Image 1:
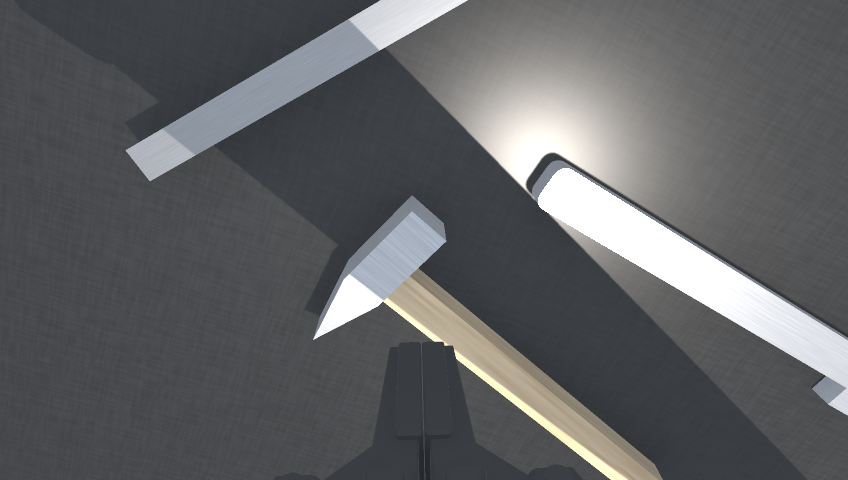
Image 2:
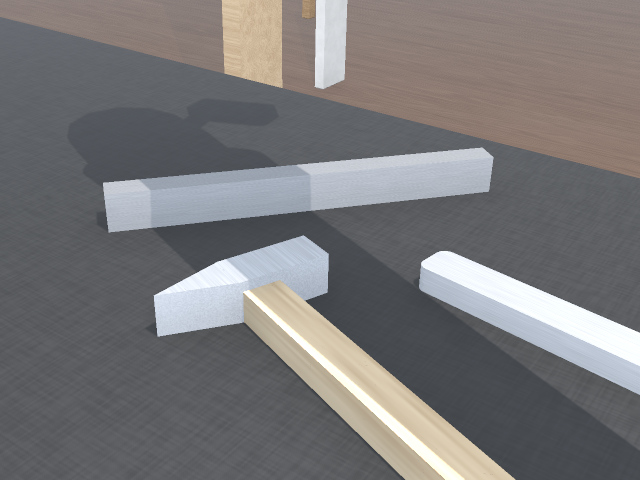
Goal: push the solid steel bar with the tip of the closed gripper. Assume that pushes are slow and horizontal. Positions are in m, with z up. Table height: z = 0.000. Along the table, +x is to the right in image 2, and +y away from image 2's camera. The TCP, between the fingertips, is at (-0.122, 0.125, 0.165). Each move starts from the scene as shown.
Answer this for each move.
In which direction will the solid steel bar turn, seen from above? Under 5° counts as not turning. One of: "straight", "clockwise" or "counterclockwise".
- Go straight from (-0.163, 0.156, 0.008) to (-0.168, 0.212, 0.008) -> clockwise
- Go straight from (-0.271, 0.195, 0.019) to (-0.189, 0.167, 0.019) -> counterclockwise
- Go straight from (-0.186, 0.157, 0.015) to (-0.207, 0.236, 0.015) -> clockwise
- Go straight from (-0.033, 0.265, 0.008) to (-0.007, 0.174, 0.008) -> clockwise
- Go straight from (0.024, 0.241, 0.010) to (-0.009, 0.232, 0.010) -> straight
